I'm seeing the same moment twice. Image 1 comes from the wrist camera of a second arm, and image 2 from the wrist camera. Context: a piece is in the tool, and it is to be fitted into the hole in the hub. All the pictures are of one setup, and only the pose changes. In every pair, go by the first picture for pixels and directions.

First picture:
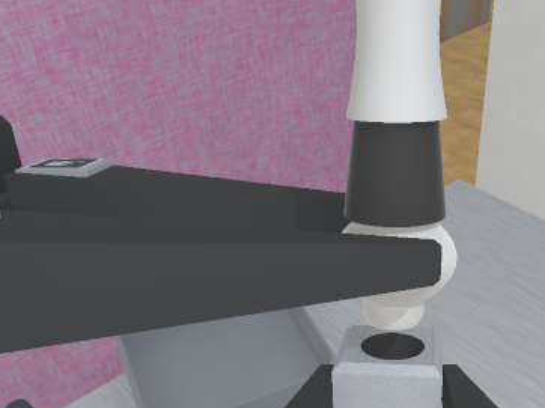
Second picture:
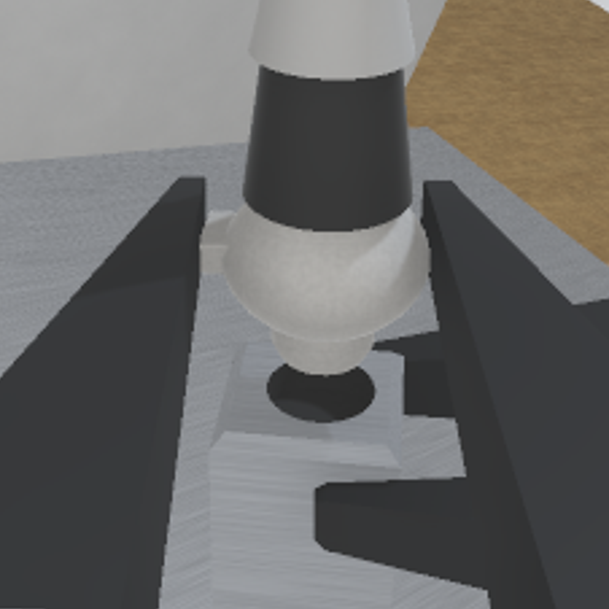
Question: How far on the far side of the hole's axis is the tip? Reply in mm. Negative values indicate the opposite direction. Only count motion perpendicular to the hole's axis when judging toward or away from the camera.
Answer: 0
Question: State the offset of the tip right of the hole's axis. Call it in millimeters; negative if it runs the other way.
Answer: 0
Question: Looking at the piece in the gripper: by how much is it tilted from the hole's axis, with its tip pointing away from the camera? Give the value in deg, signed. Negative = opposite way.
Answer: 0

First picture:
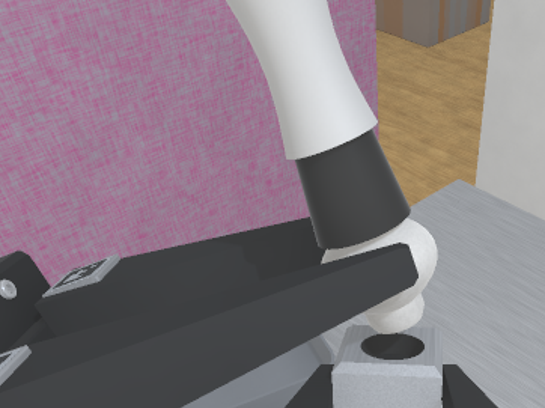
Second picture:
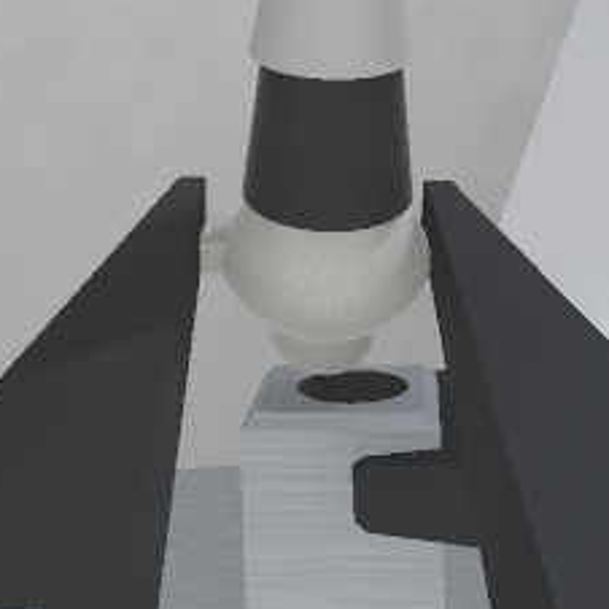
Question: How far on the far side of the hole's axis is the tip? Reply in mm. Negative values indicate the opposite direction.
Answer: 4
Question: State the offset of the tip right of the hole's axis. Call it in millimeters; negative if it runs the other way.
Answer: 1
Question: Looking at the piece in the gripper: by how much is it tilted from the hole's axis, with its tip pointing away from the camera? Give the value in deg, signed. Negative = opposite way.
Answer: 4

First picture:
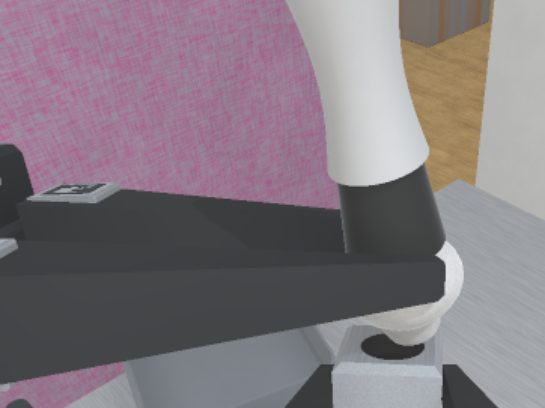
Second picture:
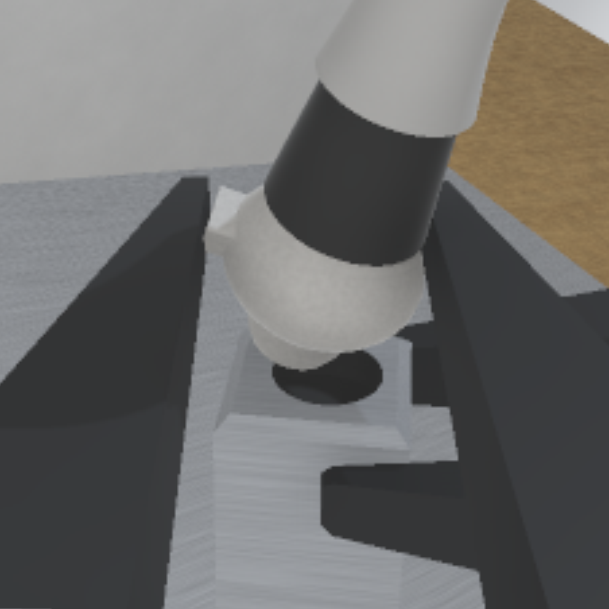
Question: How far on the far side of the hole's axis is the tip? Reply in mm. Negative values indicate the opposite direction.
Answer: 5
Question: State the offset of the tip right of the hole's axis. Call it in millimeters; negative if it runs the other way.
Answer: 5
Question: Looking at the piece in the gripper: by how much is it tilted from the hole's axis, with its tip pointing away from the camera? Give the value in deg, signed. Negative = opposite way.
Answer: 17

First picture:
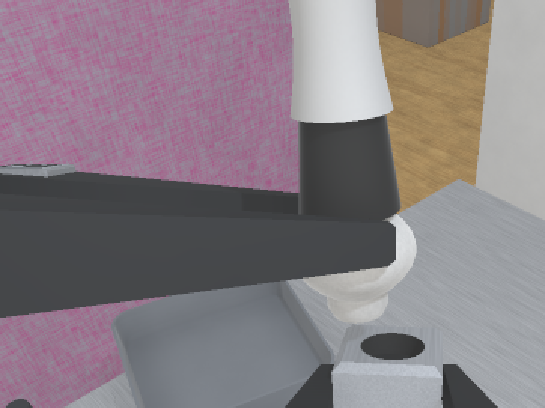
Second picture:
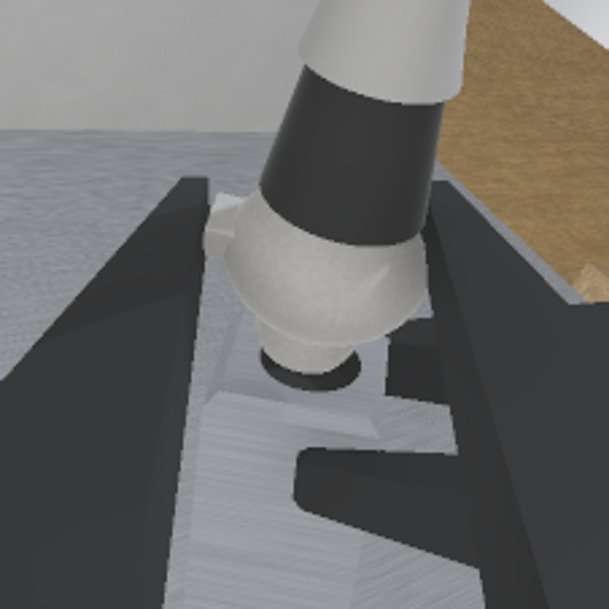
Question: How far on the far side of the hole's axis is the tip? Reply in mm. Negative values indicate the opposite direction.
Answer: 2
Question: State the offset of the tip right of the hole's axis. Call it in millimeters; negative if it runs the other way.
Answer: -8
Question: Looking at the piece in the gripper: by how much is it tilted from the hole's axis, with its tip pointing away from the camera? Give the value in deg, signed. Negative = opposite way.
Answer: 6
